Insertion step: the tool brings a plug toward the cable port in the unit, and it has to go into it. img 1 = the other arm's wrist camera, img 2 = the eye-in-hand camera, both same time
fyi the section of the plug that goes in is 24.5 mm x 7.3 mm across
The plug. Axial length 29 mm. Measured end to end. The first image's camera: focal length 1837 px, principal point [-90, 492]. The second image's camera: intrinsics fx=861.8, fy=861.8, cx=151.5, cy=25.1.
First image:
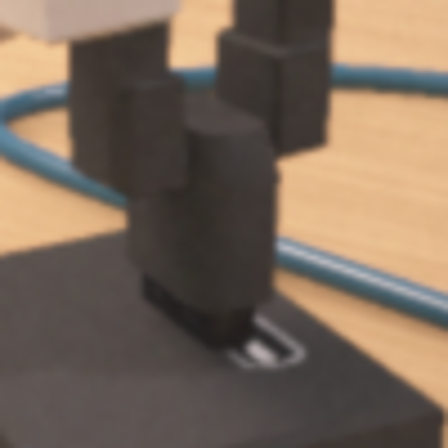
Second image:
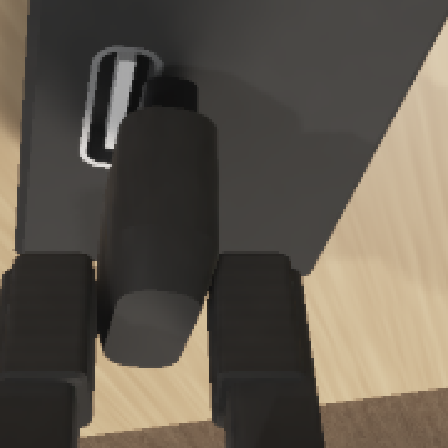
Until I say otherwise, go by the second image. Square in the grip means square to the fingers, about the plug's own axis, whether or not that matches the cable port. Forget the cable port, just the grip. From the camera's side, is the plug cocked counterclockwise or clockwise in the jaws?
clockwise
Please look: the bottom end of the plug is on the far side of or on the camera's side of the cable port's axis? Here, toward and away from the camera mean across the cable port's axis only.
far side
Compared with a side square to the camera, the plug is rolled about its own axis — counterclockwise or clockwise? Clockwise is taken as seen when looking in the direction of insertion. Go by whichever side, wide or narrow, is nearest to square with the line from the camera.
clockwise
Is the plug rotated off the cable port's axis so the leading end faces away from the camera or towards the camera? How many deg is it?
towards, 2°
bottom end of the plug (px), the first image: [196, 319]
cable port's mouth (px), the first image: [234, 328]
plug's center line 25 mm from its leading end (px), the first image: [202, 144]
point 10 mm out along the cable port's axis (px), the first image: [236, 262]
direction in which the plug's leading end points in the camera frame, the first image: [0.04, 0.89, 0.46]
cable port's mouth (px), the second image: [119, 111]
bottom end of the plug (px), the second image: [159, 131]
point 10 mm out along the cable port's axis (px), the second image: [117, 169]
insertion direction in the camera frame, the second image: [0.00, -0.70, 0.71]
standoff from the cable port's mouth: 2 mm
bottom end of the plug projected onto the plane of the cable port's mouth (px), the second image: [158, 117]
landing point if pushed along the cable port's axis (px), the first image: [196, 335]
